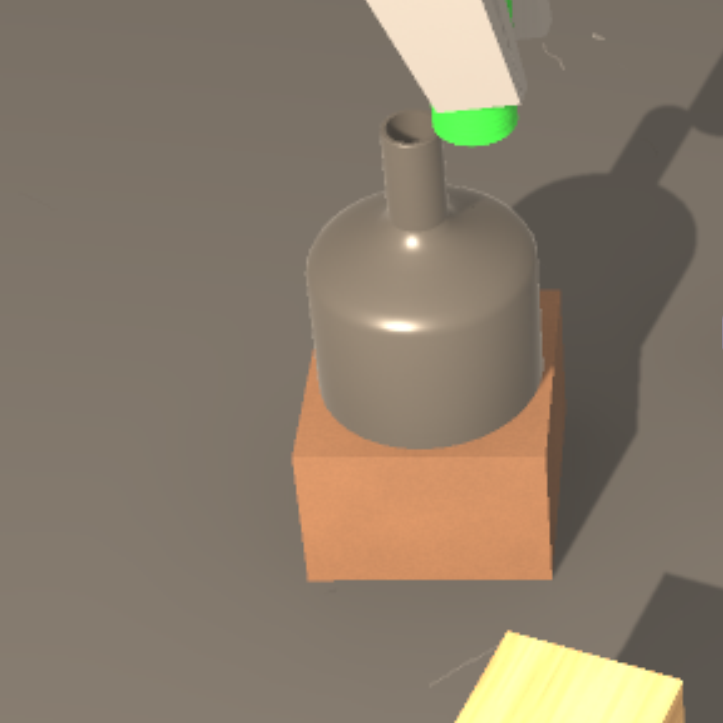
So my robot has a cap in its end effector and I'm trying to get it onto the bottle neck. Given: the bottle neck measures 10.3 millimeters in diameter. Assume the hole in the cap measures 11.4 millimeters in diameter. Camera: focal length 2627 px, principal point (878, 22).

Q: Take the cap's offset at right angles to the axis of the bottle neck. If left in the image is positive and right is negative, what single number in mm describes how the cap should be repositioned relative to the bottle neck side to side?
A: +10.7 mm
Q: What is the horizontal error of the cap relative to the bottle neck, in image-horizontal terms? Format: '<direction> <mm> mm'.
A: right 10.7 mm
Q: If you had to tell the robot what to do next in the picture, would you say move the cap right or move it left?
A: I'd say move it left.
